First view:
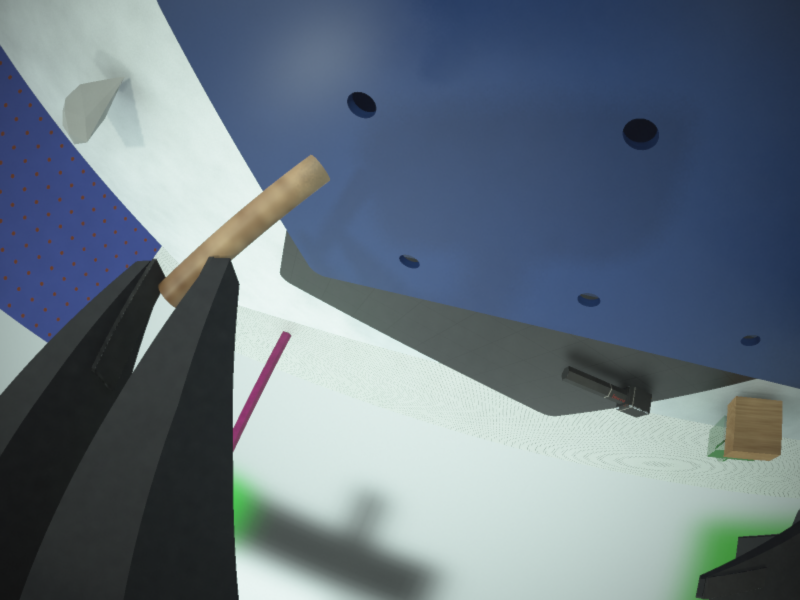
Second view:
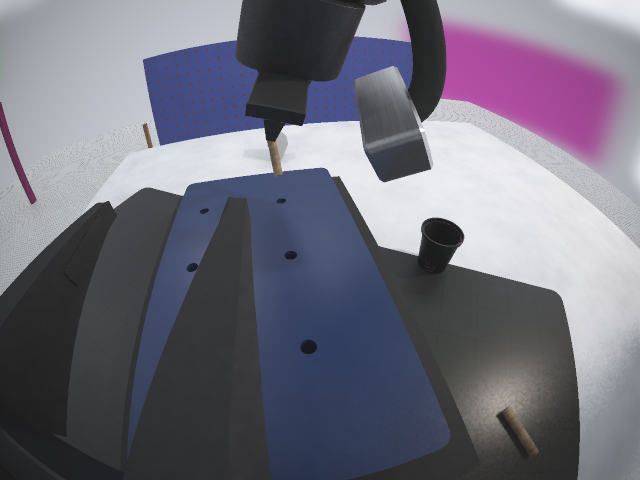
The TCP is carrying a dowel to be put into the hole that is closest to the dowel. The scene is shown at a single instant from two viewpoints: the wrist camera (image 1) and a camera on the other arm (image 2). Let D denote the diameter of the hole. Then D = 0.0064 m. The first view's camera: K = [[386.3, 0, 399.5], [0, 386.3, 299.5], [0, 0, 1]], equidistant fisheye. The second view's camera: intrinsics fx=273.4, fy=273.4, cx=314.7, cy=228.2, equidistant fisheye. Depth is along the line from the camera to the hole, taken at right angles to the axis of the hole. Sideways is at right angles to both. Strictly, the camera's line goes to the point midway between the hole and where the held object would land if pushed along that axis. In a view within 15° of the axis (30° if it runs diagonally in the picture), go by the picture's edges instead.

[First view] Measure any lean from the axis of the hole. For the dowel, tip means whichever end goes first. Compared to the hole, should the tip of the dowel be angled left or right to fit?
Left.

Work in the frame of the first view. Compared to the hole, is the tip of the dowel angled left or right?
Right.

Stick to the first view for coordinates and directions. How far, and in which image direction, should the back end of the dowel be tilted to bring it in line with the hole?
16.4° to the right

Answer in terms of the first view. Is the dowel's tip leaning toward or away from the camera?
It's leaning toward the camera.

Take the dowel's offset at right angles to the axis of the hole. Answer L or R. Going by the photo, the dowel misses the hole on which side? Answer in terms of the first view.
R

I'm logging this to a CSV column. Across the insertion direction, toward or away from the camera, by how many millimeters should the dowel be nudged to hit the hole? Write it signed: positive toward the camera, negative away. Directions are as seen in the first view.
-1.0
